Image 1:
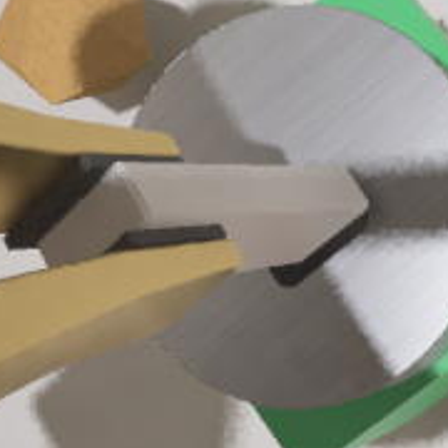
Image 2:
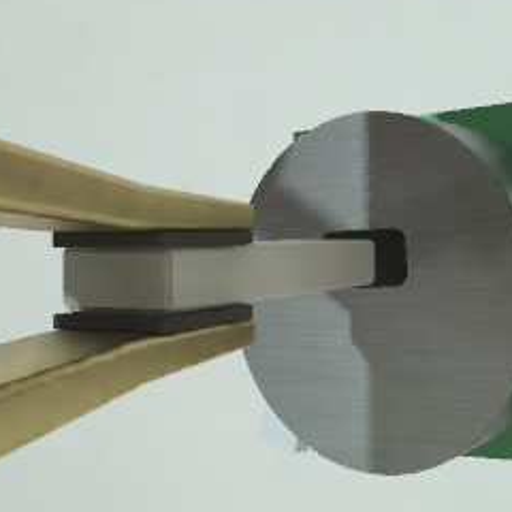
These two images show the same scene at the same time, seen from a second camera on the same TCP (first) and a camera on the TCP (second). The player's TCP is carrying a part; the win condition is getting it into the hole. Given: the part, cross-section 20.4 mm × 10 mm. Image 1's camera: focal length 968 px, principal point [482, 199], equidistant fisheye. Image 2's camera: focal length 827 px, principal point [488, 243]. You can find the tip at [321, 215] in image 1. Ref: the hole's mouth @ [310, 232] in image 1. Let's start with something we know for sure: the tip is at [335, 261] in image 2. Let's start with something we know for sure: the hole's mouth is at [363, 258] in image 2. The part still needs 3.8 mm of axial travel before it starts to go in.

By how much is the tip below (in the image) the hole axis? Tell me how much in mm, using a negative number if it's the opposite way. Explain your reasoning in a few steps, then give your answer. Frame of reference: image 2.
Tip at [335, 261], hole at [363, 258]
Gap along the axis ≈ 3.8 mm
Pushed straight in, it lands at [345, 260]
Its miss has a component of 1.0 px down in the image
Scale that way ≈ 4.3 px/mm
Offset = 1.0 / 4.3 = 0.2 mm
Final answer: 0.2
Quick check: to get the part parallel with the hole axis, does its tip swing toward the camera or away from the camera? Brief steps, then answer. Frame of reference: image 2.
If it were straight, the part would be seen about 38° from end-on
It's seen about 28° from end-on
Its tail end leans 38 - 28 = 10° toward the camera, so its tip points away from the camera
Final answer: toward
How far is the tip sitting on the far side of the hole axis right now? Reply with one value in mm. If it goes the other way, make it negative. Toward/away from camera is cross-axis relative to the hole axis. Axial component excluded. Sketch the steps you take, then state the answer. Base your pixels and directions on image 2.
Image 2: tip at [335, 261], hole at [363, 258]
Image 1: tip at [321, 215], hole at [310, 232]
Let g be the gap along the axis, d the offset away from image 2's camera, and s the offset downward in image 2
s ≈ 0.2 mm
In image 2 it looks 6.2 mm out along the axis: 0.59 g + 0.81 d = 6.2
In image 1 it looks -1.7 mm out along the axis: 0.36 g - 0.65 d + 0.67 s = -1.7
Solving: g = 3.8 mm, d = 4.9 mm
Final answer: 4.9
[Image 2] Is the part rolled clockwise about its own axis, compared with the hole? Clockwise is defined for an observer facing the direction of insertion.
yes
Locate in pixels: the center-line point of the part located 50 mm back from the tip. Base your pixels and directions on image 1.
[171, 226]
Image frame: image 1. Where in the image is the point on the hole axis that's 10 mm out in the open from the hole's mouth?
[292, 230]
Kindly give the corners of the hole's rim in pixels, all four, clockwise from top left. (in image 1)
[249, 242], [336, 169], [374, 222], [285, 294]
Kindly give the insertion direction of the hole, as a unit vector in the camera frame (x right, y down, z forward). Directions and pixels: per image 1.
[0.18, 0.08, 0.98]
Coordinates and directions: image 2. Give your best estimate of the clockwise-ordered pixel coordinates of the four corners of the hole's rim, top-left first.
[320, 232], [404, 226], [408, 286], [323, 288]
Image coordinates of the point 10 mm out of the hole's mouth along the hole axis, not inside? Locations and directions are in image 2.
[336, 260]
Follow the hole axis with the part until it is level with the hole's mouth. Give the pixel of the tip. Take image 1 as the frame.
[327, 216]
